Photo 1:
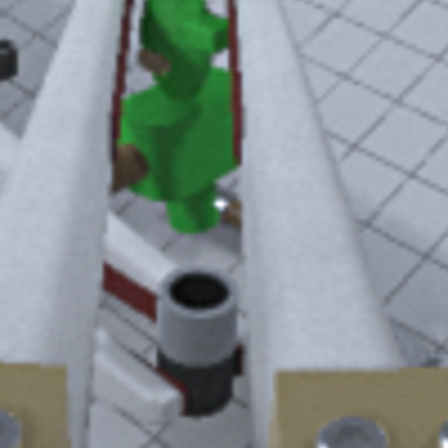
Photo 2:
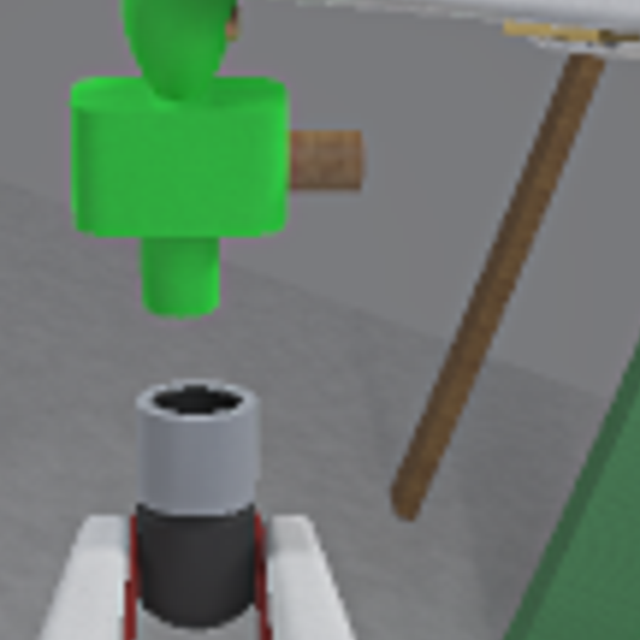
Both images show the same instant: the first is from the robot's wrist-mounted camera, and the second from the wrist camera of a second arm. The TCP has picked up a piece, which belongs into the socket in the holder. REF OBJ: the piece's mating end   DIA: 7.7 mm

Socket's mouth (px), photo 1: [198, 290]
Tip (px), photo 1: [193, 221]
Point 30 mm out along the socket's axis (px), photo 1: [205, 130]
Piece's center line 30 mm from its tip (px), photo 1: [177, 41]
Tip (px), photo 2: [180, 303]
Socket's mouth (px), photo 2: [196, 400]
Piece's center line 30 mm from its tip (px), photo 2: [178, 6]
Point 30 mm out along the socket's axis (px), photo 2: [196, 109]
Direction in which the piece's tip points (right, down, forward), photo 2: [0.00, 0.92, 0.38]
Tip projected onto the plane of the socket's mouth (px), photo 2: [180, 409]
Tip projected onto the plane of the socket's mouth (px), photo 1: [191, 276]

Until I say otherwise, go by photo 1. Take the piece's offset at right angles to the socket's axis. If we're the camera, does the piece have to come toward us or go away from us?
toward us

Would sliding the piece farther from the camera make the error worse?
Yes

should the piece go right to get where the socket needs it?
yes

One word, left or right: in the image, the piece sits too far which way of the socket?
left

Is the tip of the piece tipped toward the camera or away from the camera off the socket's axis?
Toward

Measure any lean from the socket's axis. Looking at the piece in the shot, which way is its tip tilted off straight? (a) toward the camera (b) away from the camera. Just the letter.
a

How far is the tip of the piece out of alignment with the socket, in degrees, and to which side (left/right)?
6 degrees, right
